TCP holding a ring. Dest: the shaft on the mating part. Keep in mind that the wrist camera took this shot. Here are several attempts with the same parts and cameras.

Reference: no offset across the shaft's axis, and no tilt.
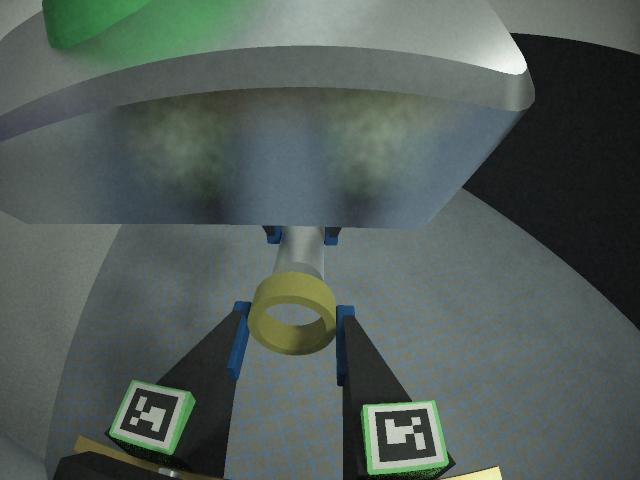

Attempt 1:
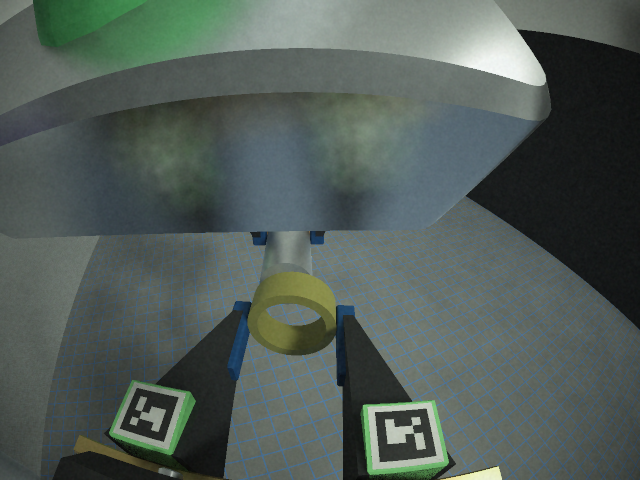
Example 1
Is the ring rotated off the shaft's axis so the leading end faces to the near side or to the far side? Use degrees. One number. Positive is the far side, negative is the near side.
0
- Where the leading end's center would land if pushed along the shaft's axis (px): (294, 284)
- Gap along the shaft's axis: 11 mm

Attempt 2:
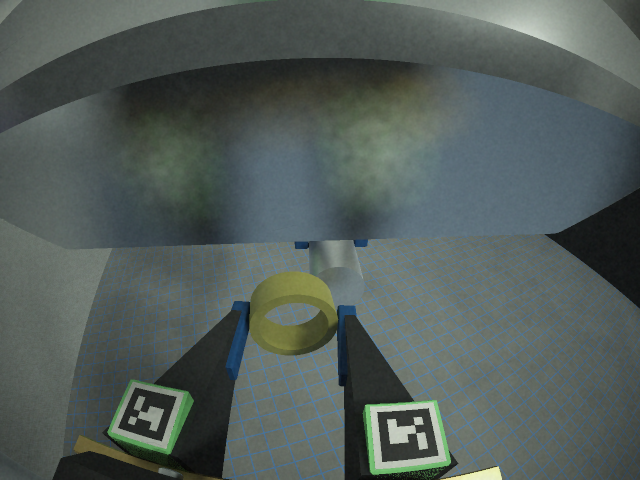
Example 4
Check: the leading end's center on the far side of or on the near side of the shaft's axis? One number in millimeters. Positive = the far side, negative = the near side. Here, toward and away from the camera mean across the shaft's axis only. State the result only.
1
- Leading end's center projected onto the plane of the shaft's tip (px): (291, 292)
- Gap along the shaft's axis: 7 mm

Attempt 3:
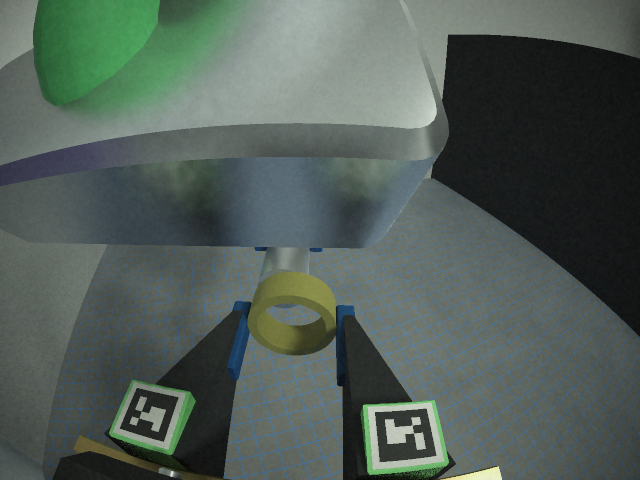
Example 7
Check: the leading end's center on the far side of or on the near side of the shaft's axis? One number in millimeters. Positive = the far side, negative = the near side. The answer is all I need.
-6
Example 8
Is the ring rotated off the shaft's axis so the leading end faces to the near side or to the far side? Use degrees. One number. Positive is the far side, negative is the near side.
-1
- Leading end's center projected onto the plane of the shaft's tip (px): (296, 280)
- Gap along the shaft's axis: 15 mm

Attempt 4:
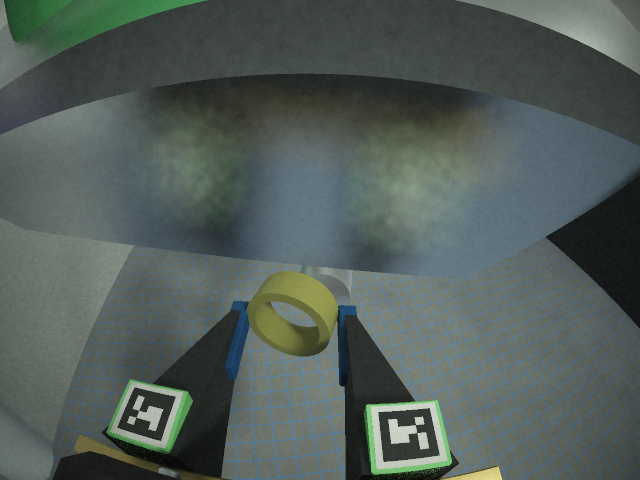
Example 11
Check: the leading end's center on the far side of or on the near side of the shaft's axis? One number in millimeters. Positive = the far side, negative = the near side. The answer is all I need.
2
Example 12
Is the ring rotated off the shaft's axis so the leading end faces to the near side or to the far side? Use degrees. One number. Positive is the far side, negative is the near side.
-2
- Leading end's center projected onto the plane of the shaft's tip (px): (301, 294)
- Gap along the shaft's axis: 6 mm

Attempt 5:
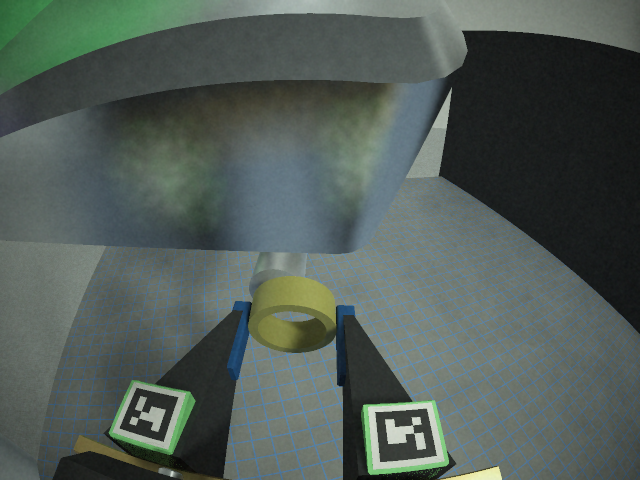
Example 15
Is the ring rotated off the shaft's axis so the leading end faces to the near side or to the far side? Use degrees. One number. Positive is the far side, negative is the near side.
-9
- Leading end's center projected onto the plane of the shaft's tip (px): (295, 292)
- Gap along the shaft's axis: 7 mm

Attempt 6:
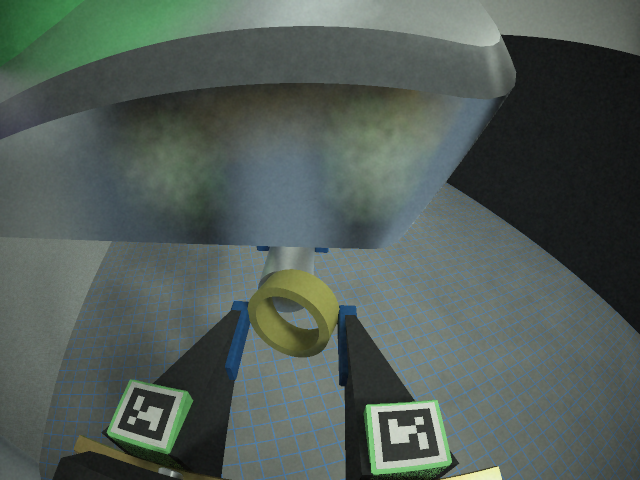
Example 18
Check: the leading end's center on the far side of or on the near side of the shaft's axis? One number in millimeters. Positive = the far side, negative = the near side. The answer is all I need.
-1
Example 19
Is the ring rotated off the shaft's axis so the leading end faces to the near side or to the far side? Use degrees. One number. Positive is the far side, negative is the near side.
2
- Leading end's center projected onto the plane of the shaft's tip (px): (301, 292)
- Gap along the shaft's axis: 7 mm
